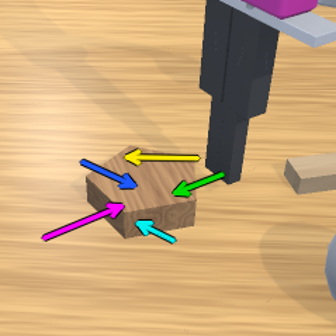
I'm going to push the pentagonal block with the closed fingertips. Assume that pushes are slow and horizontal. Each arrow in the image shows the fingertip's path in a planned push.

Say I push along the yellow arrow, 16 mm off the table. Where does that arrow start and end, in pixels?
From [197, 158] to [127, 157]

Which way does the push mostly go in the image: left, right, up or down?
left

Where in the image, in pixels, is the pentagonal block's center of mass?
[145, 190]

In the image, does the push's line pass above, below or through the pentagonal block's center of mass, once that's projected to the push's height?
Above it

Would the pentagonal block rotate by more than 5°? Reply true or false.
true
